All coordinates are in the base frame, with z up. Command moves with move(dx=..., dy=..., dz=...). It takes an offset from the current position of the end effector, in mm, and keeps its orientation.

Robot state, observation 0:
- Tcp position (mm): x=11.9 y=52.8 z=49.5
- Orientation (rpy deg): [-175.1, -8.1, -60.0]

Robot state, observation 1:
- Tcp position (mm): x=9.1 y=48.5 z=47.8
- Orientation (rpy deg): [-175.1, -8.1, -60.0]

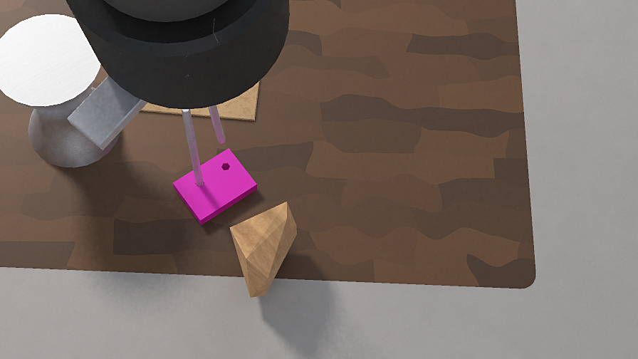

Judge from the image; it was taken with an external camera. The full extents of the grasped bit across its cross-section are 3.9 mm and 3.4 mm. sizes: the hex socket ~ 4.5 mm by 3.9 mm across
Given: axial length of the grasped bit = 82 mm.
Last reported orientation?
[-175.1, -8.1, -60.0]
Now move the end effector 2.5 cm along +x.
move(dx=25.0, dy=0.0, dz=0.0)
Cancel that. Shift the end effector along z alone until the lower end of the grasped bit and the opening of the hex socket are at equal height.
move(dx=0.0, dy=0.0, dz=-26.8)
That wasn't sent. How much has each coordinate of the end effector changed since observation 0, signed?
x=-2.8 y=-4.3 z=-1.7
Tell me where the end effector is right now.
x=9.1 y=48.5 z=47.8
